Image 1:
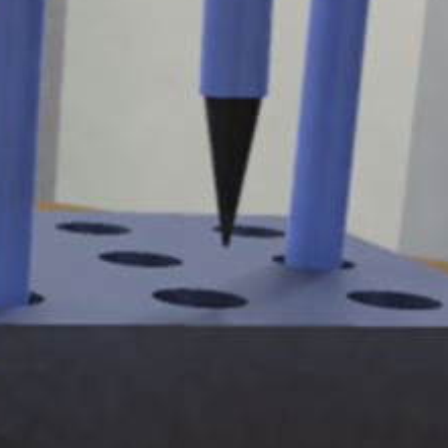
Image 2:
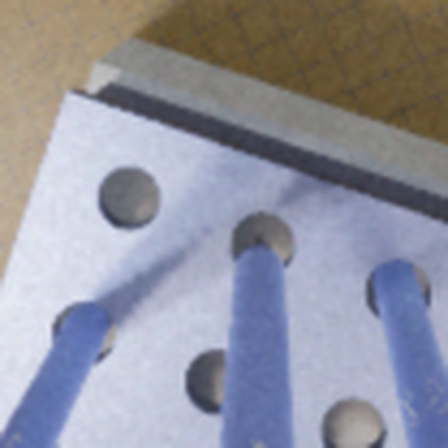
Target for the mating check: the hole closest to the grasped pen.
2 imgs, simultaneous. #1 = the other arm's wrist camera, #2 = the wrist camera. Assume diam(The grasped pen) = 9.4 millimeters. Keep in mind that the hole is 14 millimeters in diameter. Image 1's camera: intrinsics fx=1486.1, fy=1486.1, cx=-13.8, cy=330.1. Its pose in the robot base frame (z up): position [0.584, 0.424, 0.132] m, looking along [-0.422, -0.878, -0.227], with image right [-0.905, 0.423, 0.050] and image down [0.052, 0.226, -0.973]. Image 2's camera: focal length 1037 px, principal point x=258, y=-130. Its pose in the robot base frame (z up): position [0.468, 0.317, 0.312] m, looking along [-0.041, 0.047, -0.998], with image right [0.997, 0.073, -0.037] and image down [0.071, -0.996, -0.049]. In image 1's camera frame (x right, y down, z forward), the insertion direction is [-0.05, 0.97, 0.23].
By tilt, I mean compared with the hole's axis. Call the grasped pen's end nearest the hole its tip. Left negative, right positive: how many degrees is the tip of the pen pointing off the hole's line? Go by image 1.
2°

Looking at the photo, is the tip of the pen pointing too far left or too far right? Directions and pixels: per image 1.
It's pointing too far right.

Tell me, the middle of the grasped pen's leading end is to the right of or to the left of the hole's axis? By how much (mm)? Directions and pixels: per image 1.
3.0 mm right

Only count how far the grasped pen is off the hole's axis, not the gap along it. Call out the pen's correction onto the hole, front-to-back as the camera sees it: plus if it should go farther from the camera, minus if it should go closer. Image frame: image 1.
+3.3 mm

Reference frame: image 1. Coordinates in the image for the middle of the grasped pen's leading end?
x=225, y=246

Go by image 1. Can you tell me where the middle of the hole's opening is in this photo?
x=200, y=298

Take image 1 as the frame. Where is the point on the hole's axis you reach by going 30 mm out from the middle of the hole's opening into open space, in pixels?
x=217, y=87

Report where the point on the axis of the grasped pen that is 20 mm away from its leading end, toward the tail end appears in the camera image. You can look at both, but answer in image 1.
x=233, y=102

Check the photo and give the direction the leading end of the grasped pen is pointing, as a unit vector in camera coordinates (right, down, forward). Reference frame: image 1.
[-0.01, 0.97, 0.23]

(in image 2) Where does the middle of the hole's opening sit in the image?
x=262, y=245

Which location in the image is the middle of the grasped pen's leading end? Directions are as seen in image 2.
x=260, y=236

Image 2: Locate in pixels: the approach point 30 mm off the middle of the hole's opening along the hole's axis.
x=257, y=296

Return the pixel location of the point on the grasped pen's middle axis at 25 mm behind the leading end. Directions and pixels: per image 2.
x=259, y=280

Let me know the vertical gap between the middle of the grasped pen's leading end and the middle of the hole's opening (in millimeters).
8.3

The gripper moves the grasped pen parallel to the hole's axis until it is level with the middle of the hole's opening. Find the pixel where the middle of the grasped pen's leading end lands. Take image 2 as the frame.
x=261, y=224

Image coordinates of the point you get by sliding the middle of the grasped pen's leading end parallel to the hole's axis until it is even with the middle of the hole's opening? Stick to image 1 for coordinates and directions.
x=220, y=304

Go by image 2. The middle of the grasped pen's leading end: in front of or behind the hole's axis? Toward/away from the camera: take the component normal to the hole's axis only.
In front

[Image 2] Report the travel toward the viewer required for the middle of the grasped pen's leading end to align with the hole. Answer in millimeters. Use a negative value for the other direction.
-4.4
